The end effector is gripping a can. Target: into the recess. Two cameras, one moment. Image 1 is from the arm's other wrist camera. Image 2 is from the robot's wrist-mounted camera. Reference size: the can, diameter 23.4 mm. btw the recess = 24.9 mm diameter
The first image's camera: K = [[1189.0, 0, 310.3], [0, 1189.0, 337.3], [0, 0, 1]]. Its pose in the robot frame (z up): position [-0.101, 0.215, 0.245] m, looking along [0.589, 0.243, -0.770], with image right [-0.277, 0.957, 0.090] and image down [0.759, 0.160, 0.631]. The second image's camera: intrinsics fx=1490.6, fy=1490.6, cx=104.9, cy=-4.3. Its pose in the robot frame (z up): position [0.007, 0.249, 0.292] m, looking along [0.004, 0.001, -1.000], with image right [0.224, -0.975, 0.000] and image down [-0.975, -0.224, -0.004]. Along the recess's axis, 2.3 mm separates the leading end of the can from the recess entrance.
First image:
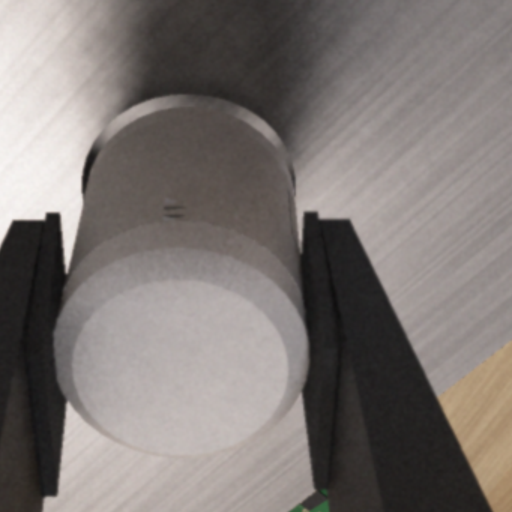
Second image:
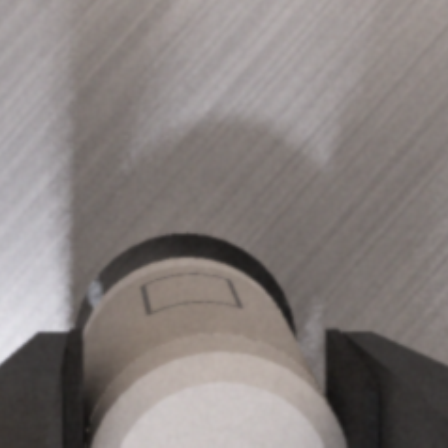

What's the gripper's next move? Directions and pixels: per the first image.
Swing the can's rear end 2 deg right and 5 deg to the far side, pivoting on its leading end. Shift the can 0.8 mm to the far side. Then push it straight in.
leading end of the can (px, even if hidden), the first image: (191, 195)
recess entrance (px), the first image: (189, 191)
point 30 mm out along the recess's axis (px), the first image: (192, 357)
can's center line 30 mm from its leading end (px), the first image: (182, 341)
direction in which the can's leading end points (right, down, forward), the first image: [-0.05, -0.56, 0.83]
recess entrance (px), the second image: (185, 344)
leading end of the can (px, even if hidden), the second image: (183, 357)
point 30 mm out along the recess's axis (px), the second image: (202, 420)
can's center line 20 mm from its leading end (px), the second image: (203, 426)
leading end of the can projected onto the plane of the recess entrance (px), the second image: (182, 352)
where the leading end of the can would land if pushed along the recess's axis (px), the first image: (191, 184)

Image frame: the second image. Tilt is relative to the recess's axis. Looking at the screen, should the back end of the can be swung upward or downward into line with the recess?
upward

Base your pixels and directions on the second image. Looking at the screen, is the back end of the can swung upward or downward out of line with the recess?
downward
